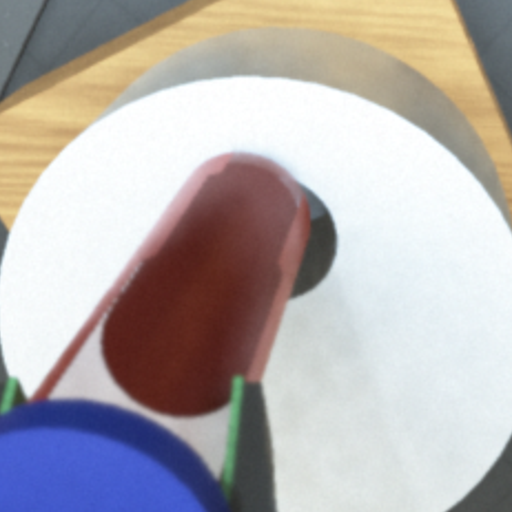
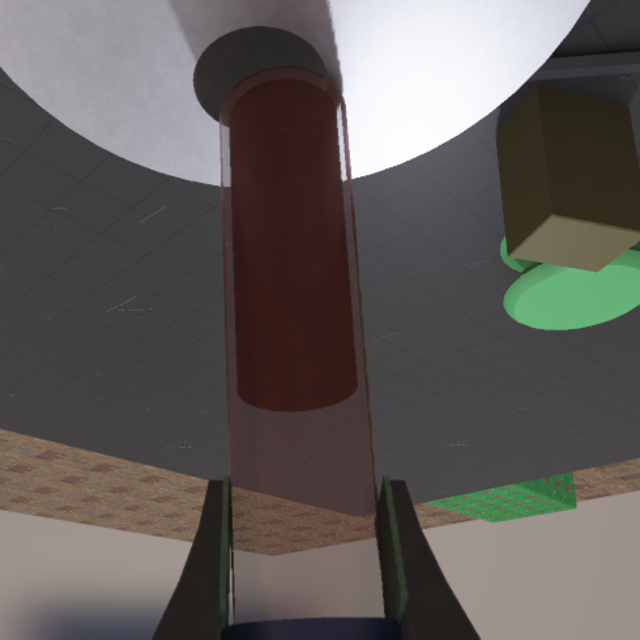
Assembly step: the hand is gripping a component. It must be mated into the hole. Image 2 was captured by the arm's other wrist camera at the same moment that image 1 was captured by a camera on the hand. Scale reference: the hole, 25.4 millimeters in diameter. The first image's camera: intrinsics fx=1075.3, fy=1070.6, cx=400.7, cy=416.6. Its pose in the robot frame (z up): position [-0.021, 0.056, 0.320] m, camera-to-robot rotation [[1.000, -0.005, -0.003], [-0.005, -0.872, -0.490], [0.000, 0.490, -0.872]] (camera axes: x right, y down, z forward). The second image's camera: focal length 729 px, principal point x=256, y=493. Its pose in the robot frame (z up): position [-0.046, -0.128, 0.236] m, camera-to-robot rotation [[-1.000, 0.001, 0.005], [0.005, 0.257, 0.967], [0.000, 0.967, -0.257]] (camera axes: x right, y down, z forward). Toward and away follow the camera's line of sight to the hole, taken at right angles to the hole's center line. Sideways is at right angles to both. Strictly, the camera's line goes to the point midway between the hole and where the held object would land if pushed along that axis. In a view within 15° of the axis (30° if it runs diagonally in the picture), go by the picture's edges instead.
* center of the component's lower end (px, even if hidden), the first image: x=244, y=215
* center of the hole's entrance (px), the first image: x=271, y=239
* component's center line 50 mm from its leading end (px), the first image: x=188, y=328
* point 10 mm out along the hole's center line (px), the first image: x=265, y=258
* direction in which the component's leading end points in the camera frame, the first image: [0.04, -0.49, 0.87]
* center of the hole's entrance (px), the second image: x=260, y=84
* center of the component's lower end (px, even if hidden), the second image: x=282, y=114
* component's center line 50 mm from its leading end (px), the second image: x=295, y=347
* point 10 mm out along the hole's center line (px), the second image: x=260, y=129
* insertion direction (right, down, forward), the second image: [0.00, -0.97, 0.26]
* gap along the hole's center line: 2 mm
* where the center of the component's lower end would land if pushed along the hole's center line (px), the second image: x=282, y=106
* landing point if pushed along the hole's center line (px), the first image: x=245, y=212
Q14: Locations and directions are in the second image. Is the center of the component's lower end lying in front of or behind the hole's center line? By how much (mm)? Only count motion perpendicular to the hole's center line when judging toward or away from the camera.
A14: behind, 5 mm
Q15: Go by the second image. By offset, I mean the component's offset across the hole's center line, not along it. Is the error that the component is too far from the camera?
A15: Yes
